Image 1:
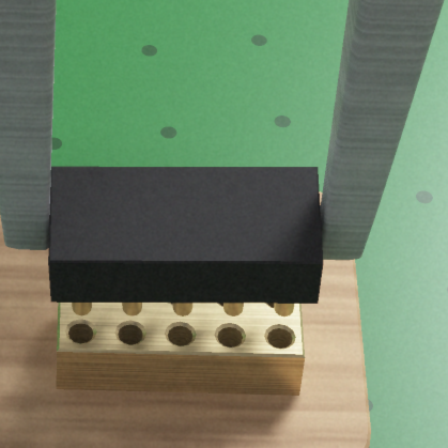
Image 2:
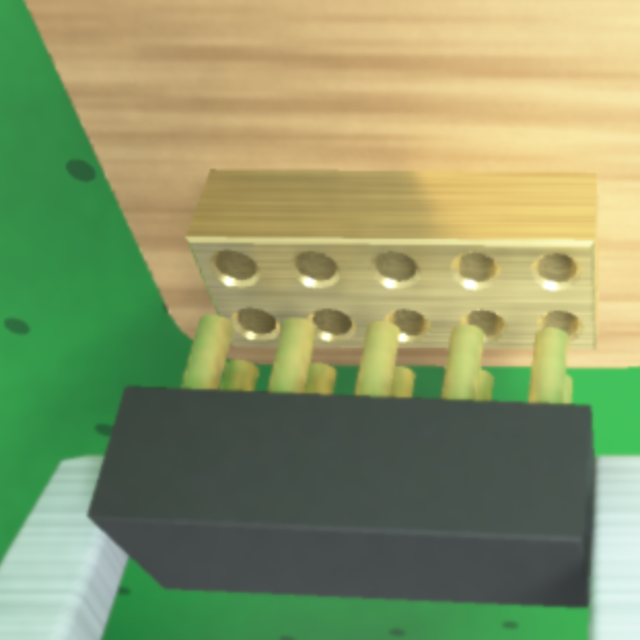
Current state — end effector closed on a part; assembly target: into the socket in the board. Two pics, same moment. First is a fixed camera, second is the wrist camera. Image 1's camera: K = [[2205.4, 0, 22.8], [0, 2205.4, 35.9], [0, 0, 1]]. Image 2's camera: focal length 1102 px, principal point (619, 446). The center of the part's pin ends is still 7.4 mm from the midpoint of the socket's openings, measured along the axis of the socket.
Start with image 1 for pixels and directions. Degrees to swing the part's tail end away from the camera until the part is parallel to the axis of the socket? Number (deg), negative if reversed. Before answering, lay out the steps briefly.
If it were straight, the part would be seen about 39° from end-on
It's seen about 29° from end-on
Its tail end leans 39 - 29 = 10° closer to the camera, so its leading end points farther from the camera
Answer: 10
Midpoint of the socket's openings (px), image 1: (180, 314)
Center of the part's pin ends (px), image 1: (182, 285)
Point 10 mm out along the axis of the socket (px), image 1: (183, 275)
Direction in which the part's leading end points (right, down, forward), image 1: [0.04, 0.58, 0.82]
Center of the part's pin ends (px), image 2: (391, 352)
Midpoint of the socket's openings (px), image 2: (401, 298)
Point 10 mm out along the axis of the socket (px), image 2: (387, 373)
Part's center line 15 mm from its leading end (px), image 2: (368, 491)
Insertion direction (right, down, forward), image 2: [0.01, -0.80, 0.60]
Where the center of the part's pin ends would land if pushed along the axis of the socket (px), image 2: (401, 298)
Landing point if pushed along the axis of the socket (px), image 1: (180, 313)
